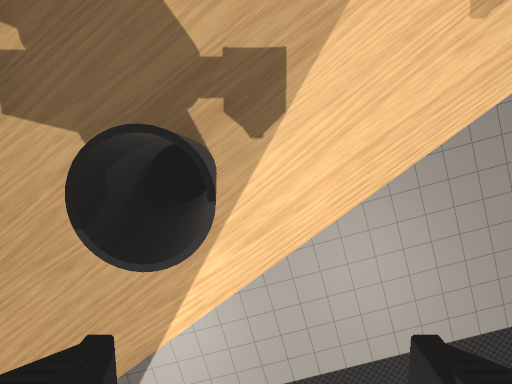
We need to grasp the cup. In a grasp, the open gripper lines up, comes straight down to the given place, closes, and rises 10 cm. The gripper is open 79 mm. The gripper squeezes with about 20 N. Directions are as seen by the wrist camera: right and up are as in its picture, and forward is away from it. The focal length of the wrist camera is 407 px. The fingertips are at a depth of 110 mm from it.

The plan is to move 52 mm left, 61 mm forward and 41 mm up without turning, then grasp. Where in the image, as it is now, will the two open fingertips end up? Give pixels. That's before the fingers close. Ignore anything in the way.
(43, 204) and (230, 204)

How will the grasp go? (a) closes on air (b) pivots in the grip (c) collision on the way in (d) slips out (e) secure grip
e

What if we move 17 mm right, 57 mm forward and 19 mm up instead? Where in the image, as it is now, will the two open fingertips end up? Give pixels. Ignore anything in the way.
(205, 259) and (398, 258)

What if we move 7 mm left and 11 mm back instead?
(73, 382) and (396, 383)
